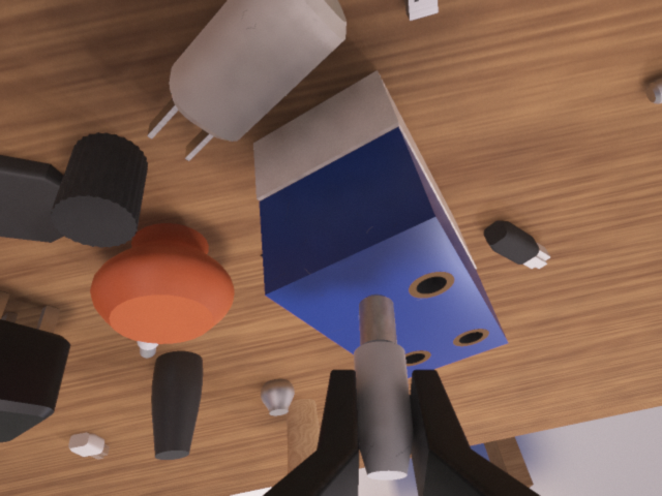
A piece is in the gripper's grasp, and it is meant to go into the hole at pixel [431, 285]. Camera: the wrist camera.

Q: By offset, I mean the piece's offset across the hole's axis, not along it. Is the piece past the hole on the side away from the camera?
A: No

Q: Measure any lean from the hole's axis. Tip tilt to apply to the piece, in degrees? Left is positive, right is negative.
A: +9°

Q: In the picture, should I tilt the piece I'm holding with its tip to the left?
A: Yes

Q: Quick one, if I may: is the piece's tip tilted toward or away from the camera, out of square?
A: Away

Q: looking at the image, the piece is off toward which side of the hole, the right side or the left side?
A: the left side
